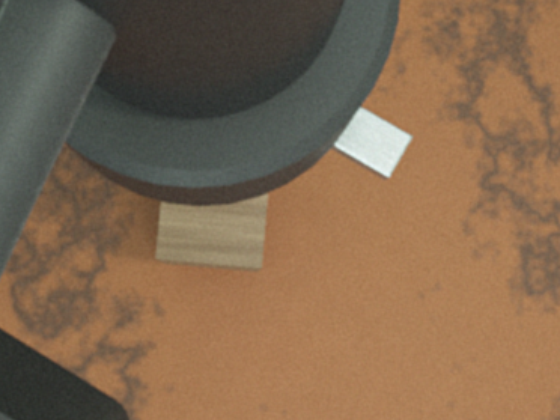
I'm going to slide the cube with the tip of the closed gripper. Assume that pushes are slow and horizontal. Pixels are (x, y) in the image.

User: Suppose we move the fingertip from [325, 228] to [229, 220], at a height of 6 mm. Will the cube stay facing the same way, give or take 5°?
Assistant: Yes

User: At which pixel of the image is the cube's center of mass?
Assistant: [214, 216]

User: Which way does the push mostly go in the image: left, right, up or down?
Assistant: left
